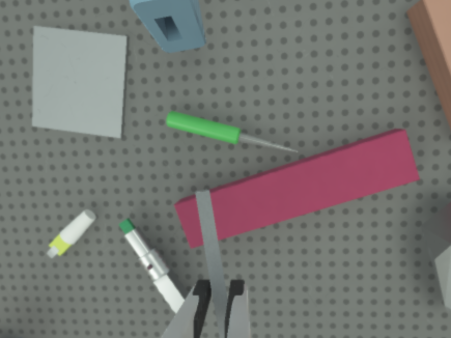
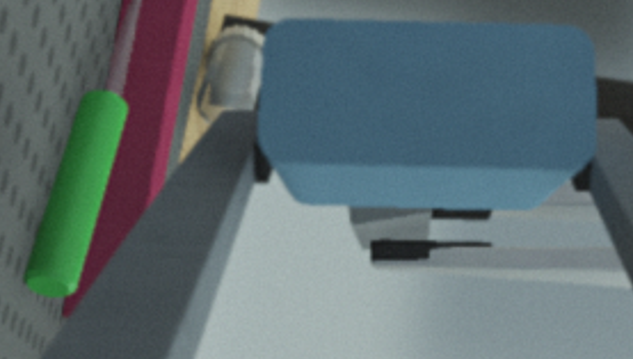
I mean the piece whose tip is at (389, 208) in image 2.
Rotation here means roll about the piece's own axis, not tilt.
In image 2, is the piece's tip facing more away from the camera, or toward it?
toward

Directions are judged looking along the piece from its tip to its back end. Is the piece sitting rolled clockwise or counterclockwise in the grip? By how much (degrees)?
counterclockwise, 10 degrees
